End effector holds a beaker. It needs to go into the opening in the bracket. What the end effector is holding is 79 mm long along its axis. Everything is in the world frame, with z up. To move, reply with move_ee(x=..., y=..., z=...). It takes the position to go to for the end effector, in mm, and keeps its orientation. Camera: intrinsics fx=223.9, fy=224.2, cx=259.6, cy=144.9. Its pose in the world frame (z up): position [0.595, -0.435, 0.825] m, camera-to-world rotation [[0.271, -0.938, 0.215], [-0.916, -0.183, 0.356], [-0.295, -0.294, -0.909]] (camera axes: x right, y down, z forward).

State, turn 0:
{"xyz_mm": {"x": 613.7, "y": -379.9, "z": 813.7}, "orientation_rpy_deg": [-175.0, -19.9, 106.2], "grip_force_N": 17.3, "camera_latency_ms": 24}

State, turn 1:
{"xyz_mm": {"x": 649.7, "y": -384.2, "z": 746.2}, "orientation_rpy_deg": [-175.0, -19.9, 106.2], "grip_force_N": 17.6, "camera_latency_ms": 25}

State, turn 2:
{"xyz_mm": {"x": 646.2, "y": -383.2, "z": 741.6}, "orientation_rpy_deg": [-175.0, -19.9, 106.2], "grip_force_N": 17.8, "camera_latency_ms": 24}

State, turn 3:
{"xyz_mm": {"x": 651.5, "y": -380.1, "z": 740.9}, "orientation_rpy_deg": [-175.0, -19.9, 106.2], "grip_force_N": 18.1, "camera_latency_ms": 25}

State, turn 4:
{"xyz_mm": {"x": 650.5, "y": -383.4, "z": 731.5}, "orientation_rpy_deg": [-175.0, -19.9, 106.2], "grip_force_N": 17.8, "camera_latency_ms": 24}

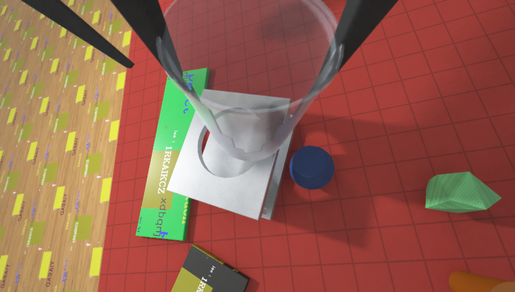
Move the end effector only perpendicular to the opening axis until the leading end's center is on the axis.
move_ee(x=639.1, y=-365.4, z=731.5)

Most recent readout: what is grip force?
17.8 N

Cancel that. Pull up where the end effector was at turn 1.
{"x": 649.7, "y": -384.2, "z": 746.2}
